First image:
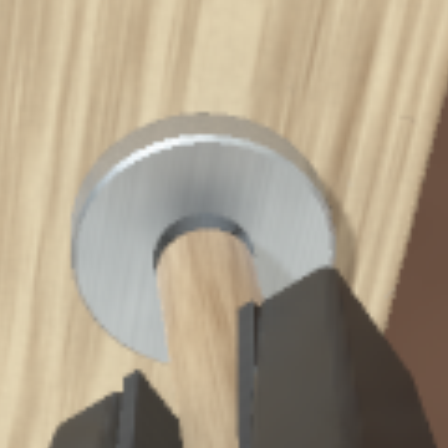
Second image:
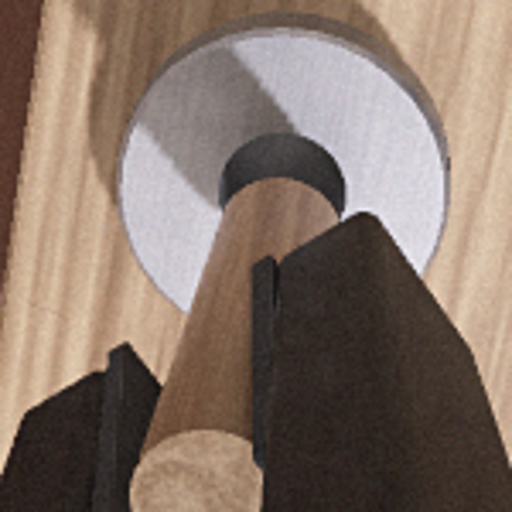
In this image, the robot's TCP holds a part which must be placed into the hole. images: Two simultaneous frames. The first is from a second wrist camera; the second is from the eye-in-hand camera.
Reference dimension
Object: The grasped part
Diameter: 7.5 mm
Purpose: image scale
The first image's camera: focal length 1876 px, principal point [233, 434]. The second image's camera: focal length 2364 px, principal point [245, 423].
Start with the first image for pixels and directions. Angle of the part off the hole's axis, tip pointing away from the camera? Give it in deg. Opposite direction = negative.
+1
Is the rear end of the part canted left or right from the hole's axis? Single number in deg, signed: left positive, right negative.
-3
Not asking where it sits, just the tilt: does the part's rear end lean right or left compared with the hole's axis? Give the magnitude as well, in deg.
3 deg right
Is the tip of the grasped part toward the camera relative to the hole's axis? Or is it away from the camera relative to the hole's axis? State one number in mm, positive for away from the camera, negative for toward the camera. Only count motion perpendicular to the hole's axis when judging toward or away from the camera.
-1
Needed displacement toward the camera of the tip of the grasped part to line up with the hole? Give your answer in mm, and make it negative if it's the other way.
-1
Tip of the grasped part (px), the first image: [205, 273]
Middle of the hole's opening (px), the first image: [204, 258]
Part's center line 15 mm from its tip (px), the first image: [226, 376]
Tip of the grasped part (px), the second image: [279, 236]
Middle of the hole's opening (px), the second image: [282, 194]
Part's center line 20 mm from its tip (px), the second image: [243, 373]
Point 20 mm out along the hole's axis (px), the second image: [264, 312]
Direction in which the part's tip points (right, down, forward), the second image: [0.11, -0.43, 0.90]
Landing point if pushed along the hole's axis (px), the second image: [283, 212]
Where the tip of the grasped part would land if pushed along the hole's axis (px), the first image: [202, 245]
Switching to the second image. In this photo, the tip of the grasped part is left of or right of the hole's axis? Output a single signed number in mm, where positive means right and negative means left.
0
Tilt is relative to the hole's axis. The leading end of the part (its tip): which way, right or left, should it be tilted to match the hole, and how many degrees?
Left, 2°
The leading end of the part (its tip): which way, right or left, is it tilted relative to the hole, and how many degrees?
Right, 2°
